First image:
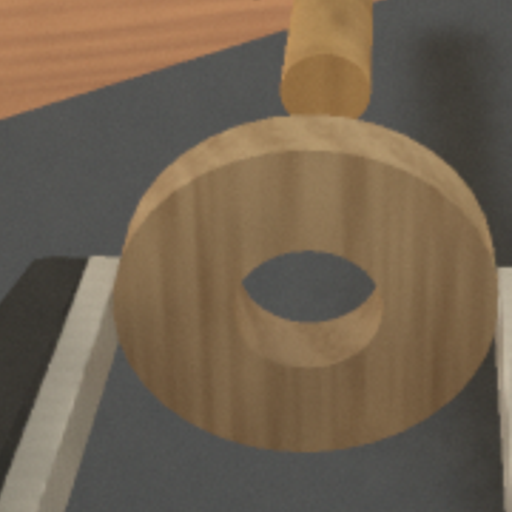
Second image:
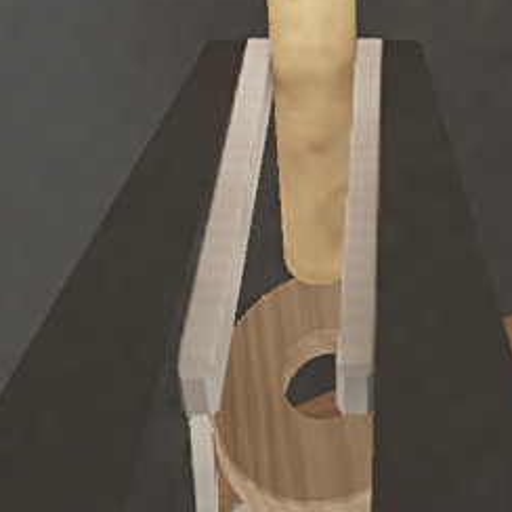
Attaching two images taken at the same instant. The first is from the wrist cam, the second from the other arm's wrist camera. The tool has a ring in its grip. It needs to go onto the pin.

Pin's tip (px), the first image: [325, 92]
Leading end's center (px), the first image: [310, 267]
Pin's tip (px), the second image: [322, 249]
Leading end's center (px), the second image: [326, 371]
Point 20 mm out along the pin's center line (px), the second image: [327, 373]
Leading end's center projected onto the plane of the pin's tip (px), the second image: [320, 243]
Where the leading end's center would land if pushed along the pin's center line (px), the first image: [325, 98]
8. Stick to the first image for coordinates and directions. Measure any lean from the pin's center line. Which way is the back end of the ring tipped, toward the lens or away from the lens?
Toward the lens
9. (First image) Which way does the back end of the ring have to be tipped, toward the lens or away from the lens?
Away from the lens
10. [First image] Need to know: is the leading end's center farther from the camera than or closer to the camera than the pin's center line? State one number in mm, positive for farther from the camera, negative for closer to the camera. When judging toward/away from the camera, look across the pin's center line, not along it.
1
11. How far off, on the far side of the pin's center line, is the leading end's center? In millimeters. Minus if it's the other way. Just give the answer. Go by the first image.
1
